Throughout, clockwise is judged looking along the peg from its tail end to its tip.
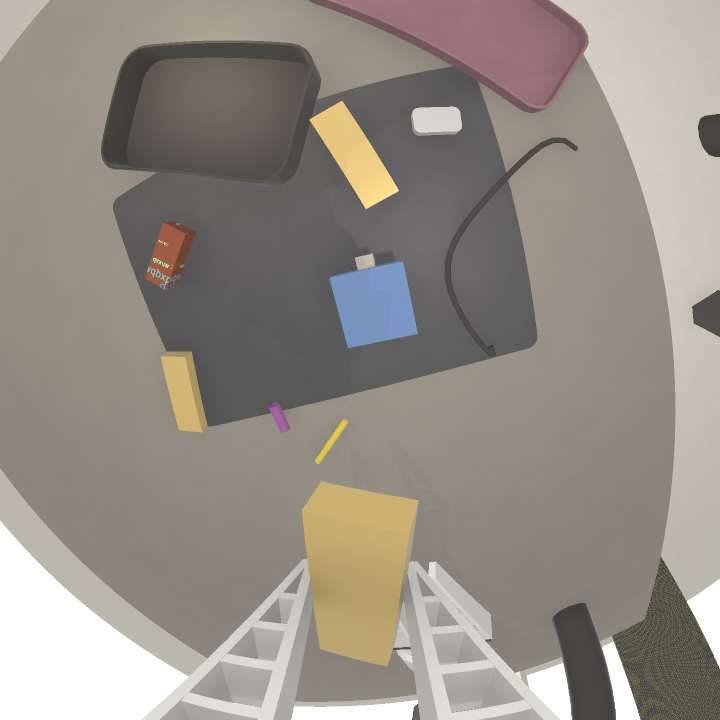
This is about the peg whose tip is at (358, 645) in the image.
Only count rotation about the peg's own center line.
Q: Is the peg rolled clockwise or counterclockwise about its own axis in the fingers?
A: clockwise
